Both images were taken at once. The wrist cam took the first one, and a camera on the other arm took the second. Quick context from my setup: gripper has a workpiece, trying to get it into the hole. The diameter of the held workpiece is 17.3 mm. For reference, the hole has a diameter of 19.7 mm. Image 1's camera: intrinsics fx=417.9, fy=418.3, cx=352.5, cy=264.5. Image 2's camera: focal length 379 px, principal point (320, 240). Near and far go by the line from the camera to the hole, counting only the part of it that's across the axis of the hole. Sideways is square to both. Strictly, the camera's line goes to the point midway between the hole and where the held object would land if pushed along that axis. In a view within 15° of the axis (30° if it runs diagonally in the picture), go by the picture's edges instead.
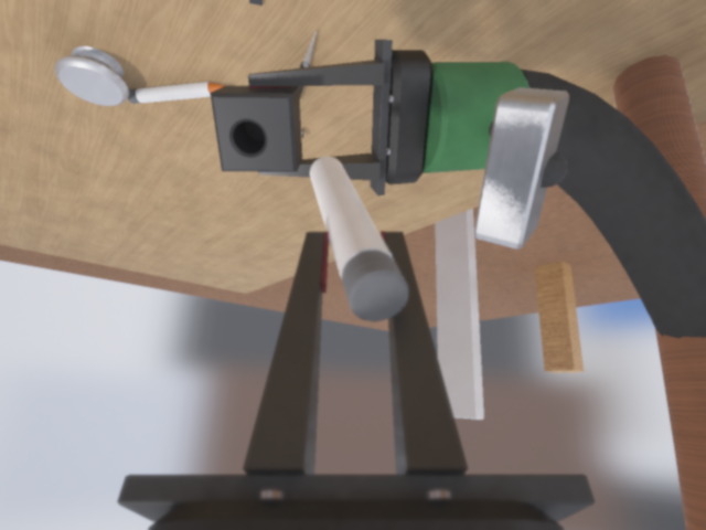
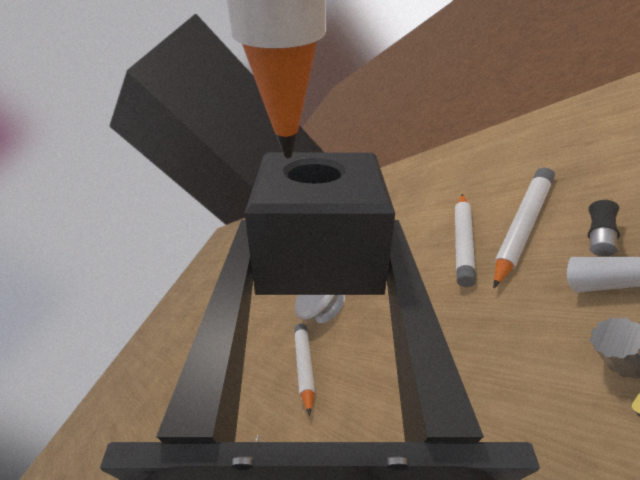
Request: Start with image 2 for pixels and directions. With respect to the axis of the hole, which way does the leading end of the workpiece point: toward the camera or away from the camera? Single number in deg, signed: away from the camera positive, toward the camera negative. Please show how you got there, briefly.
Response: If it were straight, the workpiece would be seen about 69° from end-on
It's seen about 58° from end-on
Its rear end leans 69 - 58 = 11° toward the camera, so its leading end points away from the camera
Answer: 11

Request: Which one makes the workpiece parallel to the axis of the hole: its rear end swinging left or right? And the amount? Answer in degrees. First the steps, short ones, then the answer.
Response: Leading end at (288, 156)
20 mm back along its center line: (281, 68)
If it were straight, that would be at (283, 63)
The difference has a component of 1.3 px left
At about 4.99 px/mm, that's 1.3 / 4.99 = 0.3 mm
Its rear end leans asin(0.3 / 20) = 1° that way, so its leading end points right
Answer: 1 degree right

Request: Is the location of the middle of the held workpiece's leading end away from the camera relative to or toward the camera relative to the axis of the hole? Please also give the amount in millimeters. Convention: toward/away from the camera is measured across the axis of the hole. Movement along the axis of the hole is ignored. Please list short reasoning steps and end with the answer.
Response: Image 2: leading end at (288, 156), hole at (314, 170)
Image 1: leading end at (320, 158), hole at (248, 138)
Let g be the gap along the axis, d the offset away from image 2's camera, and s the offset to the right in image 2
s ≈ -7.4 mm
In image 2 it looks 3.2 mm out along the axis: 0.92 g + 0.4 d + 0.01 s = 3.2
In image 1 it looks 35.2 mm across the axis (right is positive): -0.66 d - 0.76 s = 35.2
Solving: g = 23.0 mm, d = -44.8 mm
Answer: 44.8 mm toward
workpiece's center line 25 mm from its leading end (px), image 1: (326, 172)
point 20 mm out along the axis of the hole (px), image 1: (240, 146)
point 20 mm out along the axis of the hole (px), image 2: (313, 114)
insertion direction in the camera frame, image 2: [0.00, 0.83, 0.56]
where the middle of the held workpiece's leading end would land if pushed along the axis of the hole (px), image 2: (292, 238)
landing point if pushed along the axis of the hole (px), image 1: (323, 148)

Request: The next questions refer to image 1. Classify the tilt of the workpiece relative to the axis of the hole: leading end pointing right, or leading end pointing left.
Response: left

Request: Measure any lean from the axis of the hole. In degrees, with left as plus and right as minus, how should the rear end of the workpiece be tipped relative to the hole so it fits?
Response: +9°
